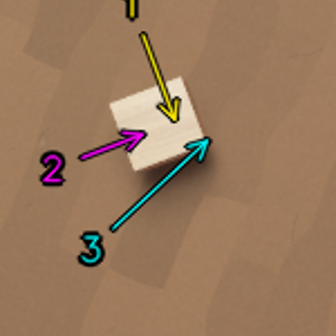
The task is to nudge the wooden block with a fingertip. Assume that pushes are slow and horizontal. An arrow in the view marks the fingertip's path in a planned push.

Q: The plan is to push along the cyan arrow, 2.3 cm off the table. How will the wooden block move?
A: It slides, and turns counterclockwise by about 20° (seen from above).
